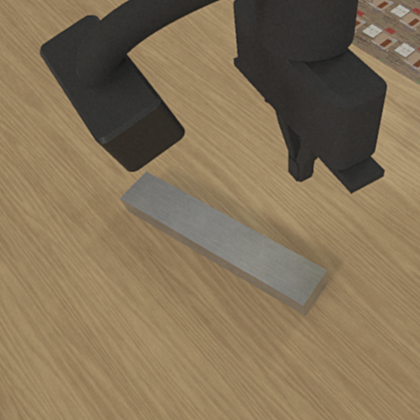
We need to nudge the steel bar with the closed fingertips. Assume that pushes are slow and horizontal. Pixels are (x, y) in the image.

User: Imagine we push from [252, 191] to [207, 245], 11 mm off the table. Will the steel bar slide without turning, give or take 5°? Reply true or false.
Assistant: false
